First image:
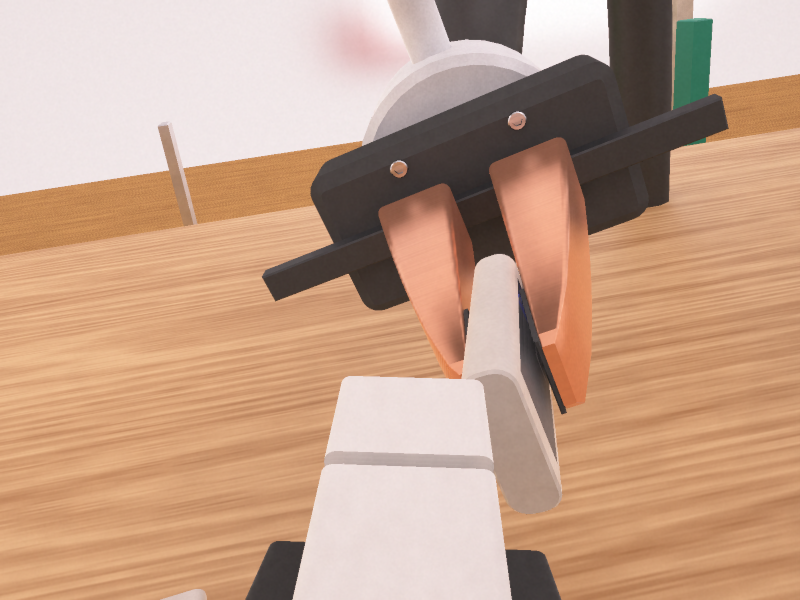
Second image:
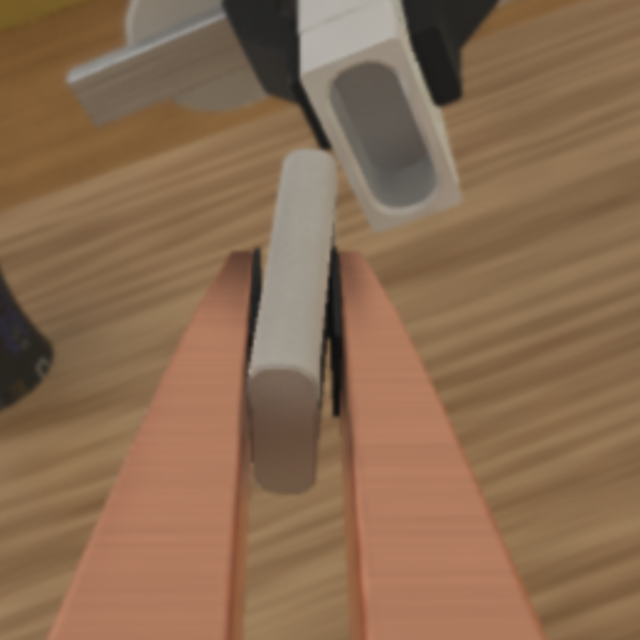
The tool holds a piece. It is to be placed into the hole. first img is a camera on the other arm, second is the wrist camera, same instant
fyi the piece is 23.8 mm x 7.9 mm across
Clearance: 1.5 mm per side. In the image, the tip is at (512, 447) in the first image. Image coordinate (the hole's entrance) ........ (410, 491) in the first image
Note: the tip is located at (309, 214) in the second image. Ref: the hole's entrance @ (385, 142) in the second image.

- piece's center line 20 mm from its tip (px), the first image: (511, 371)
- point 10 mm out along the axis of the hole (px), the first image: (412, 440)
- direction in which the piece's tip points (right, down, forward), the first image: [-0.14, 0.41, -0.90]
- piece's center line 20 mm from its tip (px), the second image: (298, 304)
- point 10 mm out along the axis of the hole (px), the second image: (390, 177)
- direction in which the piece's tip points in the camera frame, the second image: [0.07, -0.68, 0.73]
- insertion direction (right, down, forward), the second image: [-0.02, -0.65, 0.76]
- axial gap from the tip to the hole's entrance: 10.5 mm
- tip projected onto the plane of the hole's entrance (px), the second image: (308, 176)
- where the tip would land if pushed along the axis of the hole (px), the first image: (521, 501)
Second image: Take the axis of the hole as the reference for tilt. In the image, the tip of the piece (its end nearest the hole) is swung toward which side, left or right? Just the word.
right
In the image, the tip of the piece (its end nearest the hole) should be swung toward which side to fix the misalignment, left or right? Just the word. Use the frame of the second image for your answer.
left
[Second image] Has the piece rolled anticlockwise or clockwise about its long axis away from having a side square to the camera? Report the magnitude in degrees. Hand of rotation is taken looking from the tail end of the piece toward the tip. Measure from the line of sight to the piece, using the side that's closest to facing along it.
5° anticlockwise
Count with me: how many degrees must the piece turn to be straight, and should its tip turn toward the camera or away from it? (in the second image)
2 degrees, away from the camera.
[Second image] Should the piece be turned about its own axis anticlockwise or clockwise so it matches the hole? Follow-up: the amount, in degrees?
24° anticlockwise
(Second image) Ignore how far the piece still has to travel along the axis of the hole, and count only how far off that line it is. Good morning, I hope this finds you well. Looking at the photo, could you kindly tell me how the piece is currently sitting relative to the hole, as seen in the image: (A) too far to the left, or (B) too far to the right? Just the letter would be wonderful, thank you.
A
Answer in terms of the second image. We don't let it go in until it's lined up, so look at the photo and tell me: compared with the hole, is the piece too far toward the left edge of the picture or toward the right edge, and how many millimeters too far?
Toward the left edge, 12.5 mm
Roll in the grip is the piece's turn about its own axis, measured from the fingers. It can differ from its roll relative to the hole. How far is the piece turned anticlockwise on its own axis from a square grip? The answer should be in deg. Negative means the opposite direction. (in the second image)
0
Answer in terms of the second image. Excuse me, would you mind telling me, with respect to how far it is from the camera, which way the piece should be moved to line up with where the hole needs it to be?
Nearer the camera
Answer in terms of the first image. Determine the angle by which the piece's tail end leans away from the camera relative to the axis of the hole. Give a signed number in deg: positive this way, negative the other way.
1
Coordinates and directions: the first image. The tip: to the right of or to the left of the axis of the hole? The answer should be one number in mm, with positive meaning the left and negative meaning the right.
-13.2
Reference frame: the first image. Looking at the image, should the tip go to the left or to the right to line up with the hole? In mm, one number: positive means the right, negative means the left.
-13.2
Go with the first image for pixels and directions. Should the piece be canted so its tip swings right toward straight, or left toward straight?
Right
